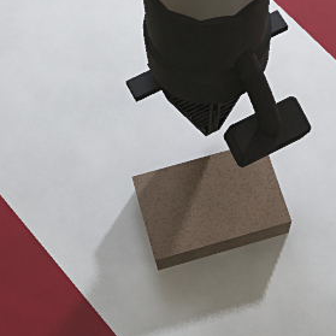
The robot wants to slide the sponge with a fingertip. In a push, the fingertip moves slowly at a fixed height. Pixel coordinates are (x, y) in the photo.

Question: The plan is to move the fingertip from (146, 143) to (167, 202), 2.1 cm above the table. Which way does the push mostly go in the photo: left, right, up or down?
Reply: down

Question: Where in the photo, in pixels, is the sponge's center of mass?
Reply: (211, 205)

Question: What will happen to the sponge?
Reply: It slides, and turns counterclockwise by about 20° (seen from above).
